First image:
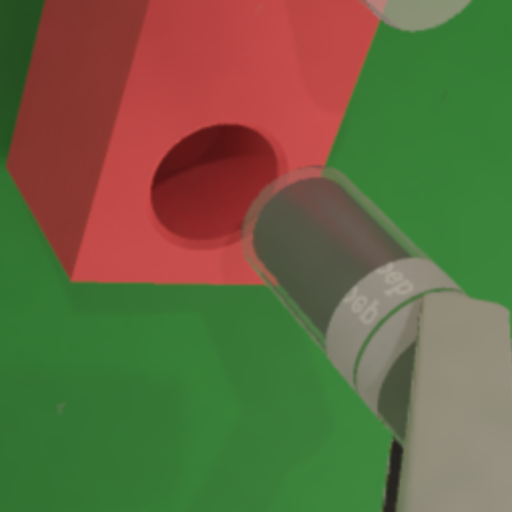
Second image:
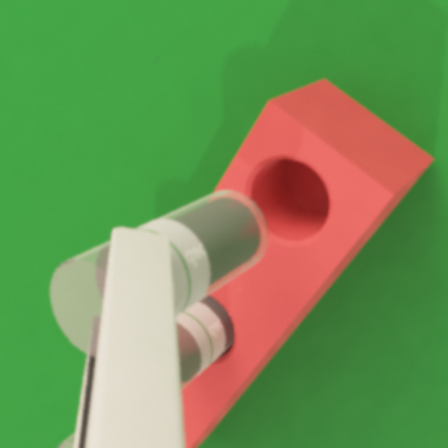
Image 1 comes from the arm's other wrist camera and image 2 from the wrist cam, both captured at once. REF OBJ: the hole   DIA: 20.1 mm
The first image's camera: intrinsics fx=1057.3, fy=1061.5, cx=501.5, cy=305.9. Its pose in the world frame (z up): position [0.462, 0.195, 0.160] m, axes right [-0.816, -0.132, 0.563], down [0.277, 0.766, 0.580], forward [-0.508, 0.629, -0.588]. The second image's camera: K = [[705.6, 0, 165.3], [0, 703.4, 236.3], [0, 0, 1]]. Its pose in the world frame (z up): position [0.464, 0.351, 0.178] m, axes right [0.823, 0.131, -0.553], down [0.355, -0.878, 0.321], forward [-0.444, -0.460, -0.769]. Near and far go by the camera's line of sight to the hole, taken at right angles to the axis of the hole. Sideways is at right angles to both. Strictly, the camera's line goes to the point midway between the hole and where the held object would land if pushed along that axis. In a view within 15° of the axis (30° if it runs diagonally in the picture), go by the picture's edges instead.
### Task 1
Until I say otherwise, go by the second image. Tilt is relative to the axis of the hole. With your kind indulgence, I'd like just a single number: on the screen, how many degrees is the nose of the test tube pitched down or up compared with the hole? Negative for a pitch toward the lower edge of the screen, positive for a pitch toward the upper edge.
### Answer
-2°
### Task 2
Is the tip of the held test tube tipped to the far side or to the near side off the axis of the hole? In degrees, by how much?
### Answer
1° to the near side
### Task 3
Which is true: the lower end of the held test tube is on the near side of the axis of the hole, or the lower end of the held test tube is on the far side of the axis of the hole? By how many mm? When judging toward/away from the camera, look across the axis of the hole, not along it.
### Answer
5.6 mm to the far side
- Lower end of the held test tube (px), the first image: (296, 218)
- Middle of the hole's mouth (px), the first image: (219, 187)
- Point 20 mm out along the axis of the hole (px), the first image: (278, 262)
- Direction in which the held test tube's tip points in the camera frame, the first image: [-0.60, -0.57, 0.56]
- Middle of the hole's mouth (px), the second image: (287, 201)
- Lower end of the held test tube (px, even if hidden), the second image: (234, 228)
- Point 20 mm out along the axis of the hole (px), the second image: (247, 228)
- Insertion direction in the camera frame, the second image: [0.55, -0.32, 0.77]
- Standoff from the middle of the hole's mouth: 16.0 mm
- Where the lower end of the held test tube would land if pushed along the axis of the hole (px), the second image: (266, 207)
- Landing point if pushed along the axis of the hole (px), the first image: (248, 161)
